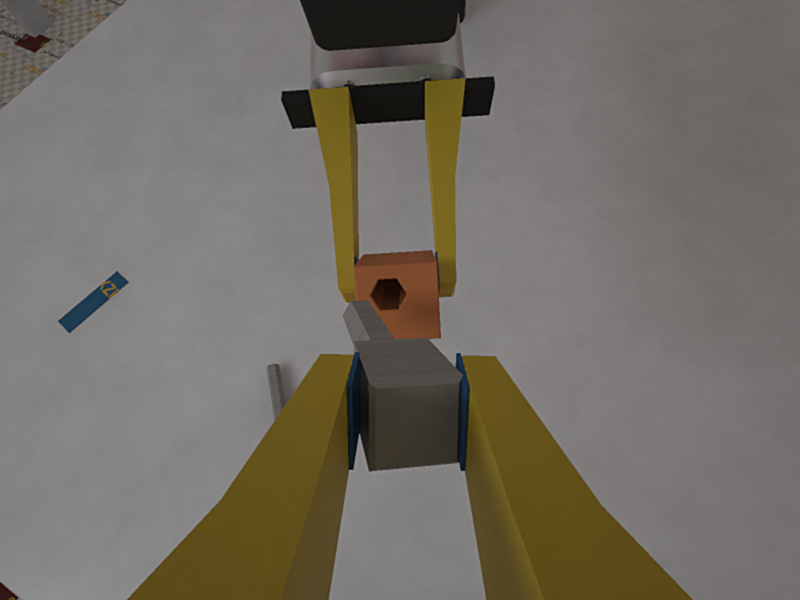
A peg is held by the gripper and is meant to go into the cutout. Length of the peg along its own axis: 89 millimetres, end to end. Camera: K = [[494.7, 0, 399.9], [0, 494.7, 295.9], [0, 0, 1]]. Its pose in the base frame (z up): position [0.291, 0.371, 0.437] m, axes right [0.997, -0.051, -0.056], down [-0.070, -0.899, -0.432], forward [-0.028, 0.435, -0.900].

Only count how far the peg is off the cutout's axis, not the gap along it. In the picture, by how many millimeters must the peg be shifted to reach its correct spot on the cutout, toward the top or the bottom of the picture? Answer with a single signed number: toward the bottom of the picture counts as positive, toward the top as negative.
-3.9 mm
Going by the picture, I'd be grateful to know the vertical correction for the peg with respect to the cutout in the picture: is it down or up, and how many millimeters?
Up, 3.9 mm
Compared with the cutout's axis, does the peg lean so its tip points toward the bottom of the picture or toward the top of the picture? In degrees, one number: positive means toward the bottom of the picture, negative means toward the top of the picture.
1
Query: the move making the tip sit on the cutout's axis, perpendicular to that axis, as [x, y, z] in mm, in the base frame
[9.7, 2.6, 1.9]
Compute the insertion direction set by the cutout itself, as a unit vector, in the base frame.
[0.00, 0.60, -0.80]
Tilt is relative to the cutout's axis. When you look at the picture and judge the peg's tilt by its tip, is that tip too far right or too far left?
The tip is too far left.
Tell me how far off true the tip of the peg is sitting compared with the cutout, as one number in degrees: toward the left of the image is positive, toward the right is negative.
12°
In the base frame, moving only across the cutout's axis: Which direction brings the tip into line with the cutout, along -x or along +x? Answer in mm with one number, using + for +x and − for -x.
9.7
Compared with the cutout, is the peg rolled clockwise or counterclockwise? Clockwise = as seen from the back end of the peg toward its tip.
clockwise
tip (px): (359, 314)
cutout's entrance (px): (388, 294)
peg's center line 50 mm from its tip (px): (382, 358)
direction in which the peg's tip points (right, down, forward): [-0.19, -0.18, 0.97]
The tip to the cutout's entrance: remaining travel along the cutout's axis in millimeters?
Can't tell exactly when looking along the axis: roughly 8 to 28 mm. A look from the side would settle it.
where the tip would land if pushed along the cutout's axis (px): (363, 304)
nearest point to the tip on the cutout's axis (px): (386, 303)
